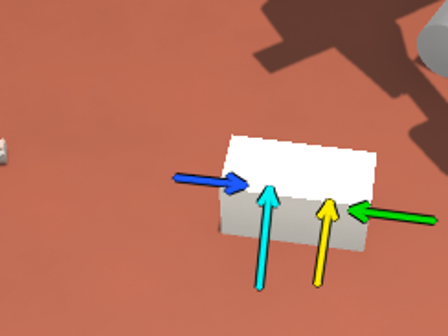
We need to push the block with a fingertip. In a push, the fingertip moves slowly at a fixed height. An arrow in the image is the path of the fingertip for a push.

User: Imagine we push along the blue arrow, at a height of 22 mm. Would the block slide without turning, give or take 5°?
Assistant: Yes.
